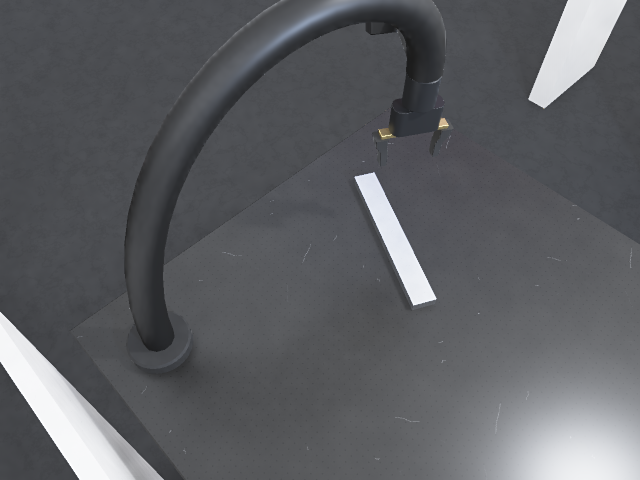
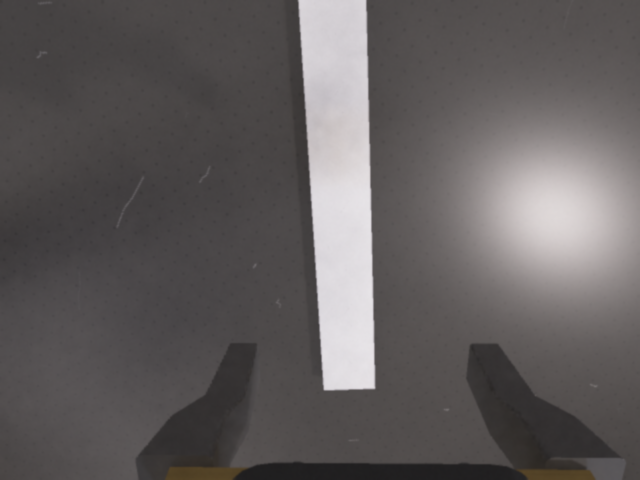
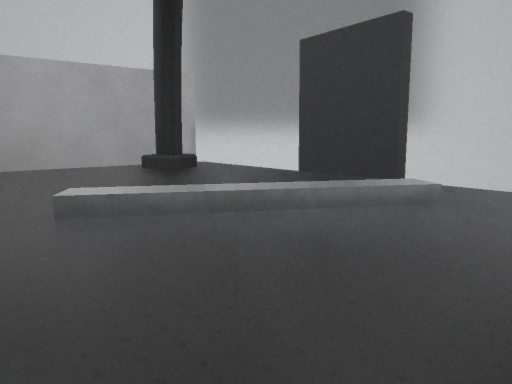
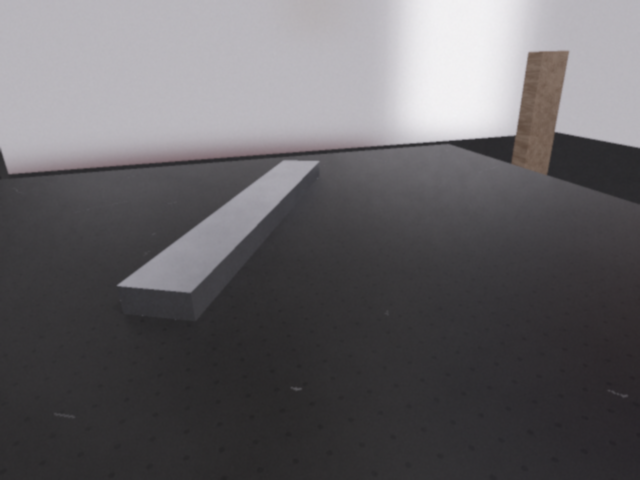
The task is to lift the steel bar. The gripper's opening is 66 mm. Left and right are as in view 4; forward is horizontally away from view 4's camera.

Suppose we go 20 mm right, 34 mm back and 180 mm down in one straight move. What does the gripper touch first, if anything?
The steel bar
